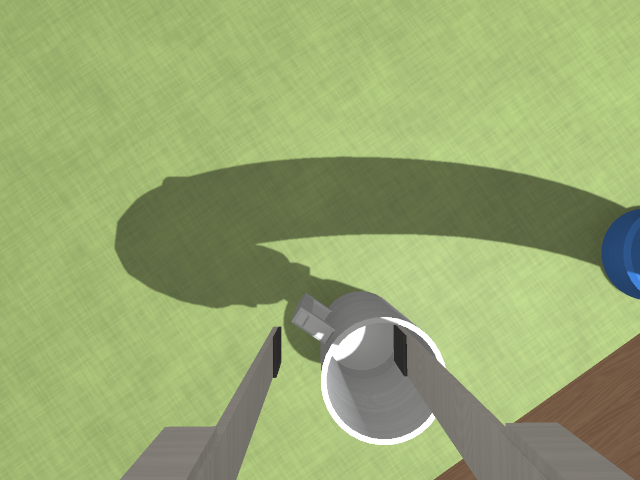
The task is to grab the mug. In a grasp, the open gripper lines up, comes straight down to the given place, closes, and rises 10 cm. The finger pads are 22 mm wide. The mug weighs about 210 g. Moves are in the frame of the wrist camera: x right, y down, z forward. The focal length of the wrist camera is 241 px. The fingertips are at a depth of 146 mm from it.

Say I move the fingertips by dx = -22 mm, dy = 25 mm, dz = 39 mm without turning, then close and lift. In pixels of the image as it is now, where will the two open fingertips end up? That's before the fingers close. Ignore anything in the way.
[261, 354] and [349, 353]

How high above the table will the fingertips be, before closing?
48 mm

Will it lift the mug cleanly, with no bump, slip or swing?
Yes.

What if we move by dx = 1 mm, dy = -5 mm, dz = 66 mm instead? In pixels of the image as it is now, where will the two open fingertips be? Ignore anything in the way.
[294, 306] and [371, 305]

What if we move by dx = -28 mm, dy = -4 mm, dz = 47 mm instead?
[256, 314] and [340, 313]

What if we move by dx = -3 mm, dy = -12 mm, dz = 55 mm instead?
[288, 301] and [369, 300]

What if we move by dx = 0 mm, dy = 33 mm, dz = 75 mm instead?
[294, 344] and [368, 344]

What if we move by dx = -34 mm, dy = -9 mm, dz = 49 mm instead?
[249, 307] and [332, 306]

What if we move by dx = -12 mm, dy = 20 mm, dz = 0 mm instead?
[262, 377] and [374, 376]

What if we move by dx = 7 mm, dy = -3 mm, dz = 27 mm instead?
[296, 323] and [391, 322]
